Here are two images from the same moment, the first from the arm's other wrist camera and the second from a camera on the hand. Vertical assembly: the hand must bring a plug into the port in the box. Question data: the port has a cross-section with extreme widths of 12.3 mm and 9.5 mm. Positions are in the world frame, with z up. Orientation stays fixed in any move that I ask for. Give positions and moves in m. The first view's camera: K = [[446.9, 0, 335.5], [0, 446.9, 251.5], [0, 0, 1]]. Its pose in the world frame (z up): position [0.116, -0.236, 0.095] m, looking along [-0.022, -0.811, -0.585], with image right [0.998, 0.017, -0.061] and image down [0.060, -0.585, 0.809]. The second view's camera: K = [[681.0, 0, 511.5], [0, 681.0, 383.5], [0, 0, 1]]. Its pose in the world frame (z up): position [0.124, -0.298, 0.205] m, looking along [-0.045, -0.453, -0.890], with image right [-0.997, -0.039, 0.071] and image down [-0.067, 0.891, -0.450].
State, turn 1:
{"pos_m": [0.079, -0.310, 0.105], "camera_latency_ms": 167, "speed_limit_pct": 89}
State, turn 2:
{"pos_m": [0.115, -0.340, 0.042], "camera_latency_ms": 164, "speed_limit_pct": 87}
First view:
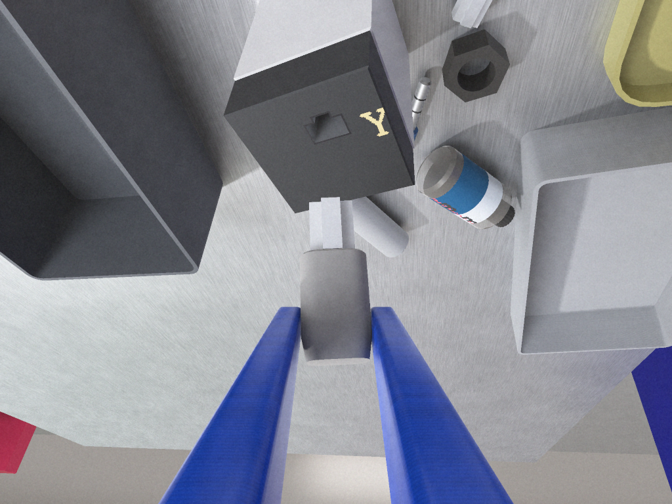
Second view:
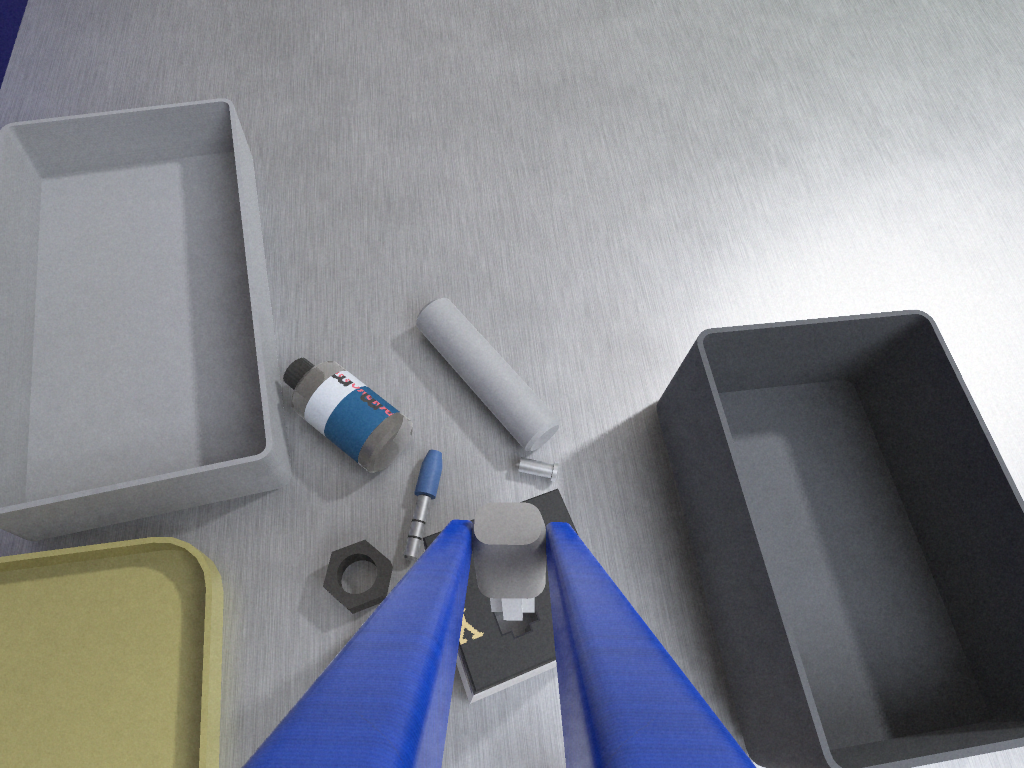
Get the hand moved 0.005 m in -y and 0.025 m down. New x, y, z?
[0.115, -0.345, 0.017]

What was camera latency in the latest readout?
164 ms

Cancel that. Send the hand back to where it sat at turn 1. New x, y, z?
[0.079, -0.310, 0.105]

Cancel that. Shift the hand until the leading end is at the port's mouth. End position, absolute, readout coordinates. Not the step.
[0.112, -0.341, 0.008]
